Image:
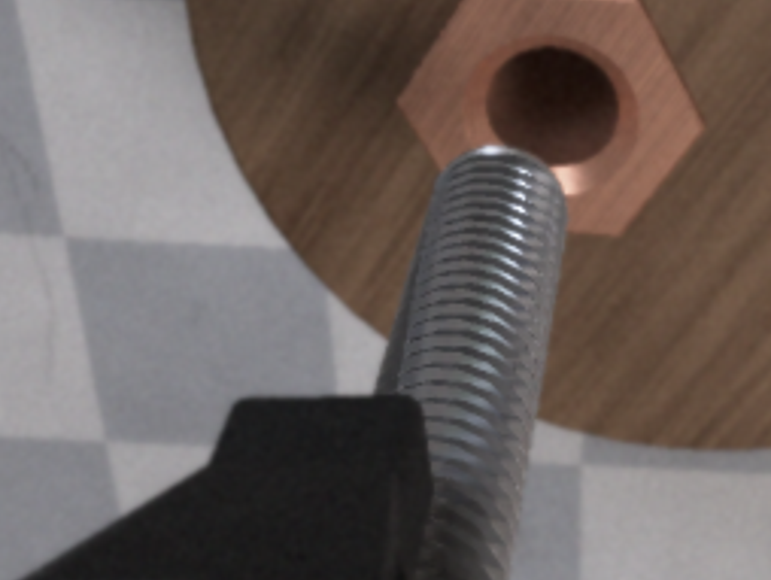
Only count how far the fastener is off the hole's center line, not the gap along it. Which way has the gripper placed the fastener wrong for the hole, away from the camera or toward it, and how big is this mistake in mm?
Away from the camera, 0.9 mm.

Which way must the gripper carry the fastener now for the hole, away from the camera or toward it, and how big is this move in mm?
Toward the camera, 0.9 mm.

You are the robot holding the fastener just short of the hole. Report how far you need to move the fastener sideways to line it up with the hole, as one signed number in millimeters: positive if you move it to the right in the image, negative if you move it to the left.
+2.6 mm

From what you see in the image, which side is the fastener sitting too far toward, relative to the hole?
The left

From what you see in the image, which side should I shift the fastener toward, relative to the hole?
The right
